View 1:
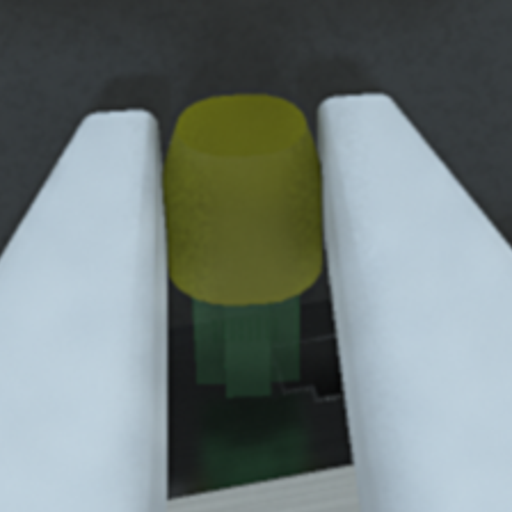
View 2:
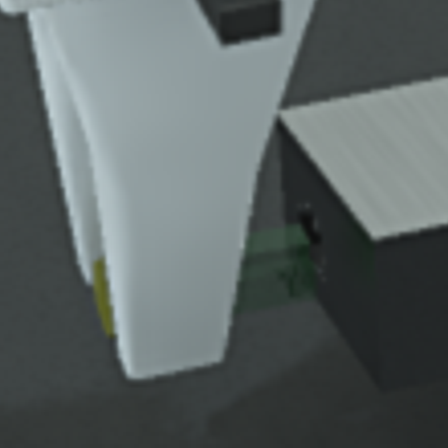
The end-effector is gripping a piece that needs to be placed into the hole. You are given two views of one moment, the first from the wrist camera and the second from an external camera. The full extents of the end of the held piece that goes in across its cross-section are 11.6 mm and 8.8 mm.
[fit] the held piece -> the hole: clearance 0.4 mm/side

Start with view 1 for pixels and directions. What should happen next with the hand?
Roll the piece 10° counterclockwise, as seen from its back end. Shift the piece 10 mm right and 4 mm to the far side. Then slide it straight in.
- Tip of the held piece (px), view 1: (247, 363)
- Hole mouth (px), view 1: (329, 360)
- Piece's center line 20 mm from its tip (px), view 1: (243, 229)
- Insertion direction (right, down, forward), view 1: [0.07, 0.78, 0.63]
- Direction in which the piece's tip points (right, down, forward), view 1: [0.04, 0.77, 0.63]
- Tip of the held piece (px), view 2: (306, 262)
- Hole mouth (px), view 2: (312, 243)
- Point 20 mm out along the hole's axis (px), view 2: (195, 267)
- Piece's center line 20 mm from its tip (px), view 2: (185, 284)
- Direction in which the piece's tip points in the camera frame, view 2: [0.98, -0.18, 0.12]
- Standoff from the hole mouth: 4 mm
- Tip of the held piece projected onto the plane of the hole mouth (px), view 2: (331, 256)
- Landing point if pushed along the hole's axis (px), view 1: (248, 389)

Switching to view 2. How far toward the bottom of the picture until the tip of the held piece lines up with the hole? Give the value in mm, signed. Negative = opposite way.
-3
